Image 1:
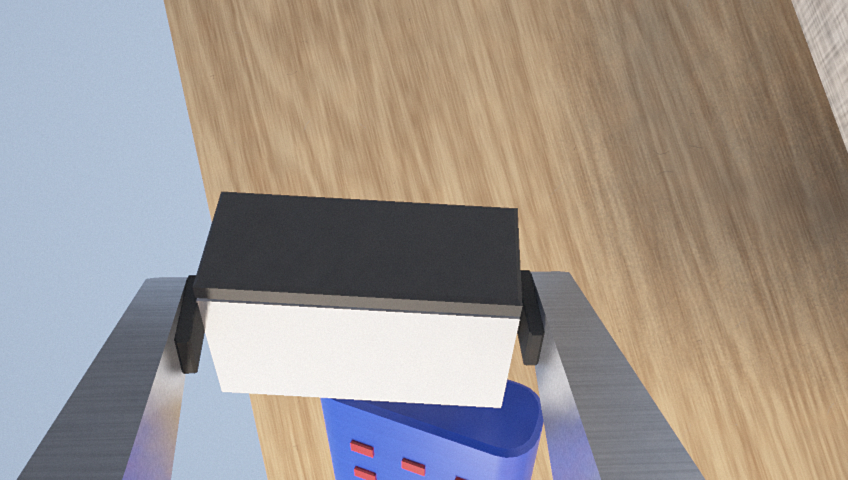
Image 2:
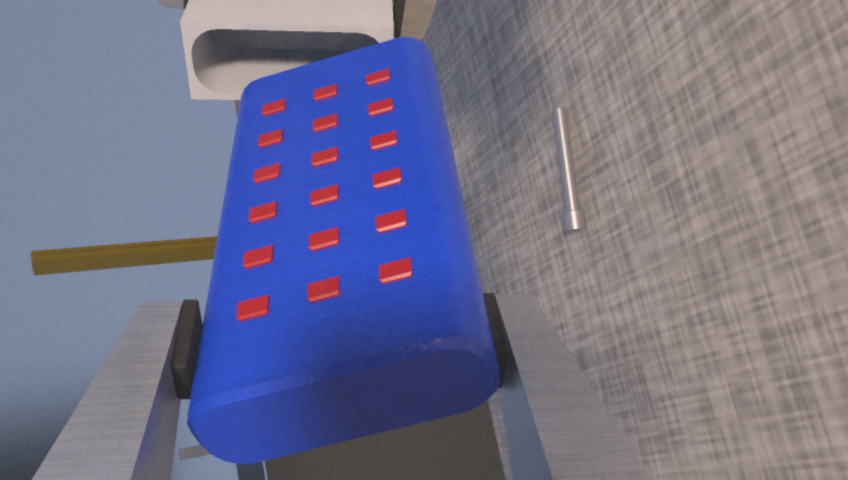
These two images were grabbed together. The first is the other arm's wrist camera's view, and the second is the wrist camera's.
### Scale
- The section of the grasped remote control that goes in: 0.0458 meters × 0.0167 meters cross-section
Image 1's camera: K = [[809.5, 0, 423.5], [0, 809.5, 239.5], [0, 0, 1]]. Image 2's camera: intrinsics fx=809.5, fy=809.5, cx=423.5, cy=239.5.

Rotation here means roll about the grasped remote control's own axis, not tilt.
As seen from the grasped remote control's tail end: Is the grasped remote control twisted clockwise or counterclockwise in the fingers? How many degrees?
Counterclockwise, 18°
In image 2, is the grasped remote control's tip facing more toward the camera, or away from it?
Away
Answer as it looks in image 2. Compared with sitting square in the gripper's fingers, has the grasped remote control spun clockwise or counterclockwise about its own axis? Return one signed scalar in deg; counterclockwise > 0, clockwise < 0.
18
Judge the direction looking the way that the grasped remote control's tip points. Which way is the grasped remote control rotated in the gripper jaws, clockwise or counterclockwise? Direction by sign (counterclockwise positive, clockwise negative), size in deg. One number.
18
